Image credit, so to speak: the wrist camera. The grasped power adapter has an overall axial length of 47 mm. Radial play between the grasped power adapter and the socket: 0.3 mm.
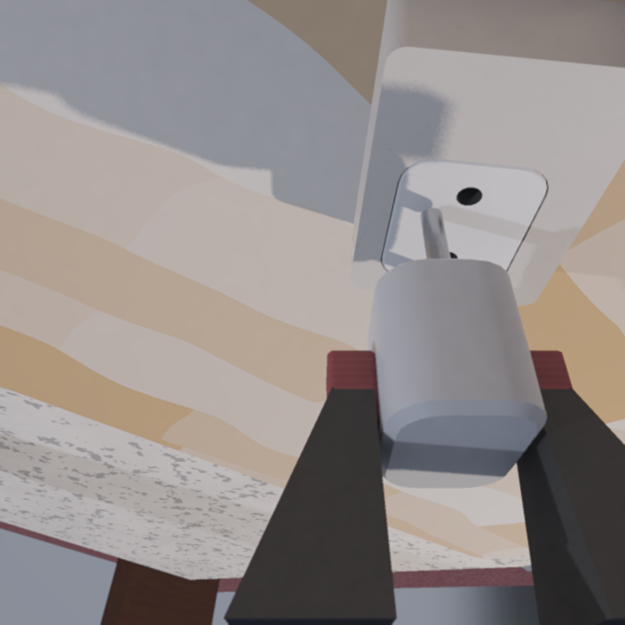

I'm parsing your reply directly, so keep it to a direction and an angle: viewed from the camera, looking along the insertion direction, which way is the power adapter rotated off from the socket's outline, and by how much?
counterclockwise 2.8°
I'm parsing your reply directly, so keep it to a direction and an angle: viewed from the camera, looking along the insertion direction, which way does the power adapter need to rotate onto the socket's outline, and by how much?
clockwise 2.8°
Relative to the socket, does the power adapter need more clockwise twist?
Yes.
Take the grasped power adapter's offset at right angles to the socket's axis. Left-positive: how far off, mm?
7.1 mm
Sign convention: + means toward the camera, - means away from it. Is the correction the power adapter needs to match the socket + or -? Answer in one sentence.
The correction is +.
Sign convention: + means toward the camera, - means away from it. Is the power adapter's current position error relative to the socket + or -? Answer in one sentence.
The error is -.
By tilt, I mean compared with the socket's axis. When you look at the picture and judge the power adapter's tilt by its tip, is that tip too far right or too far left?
The tip is too far left.
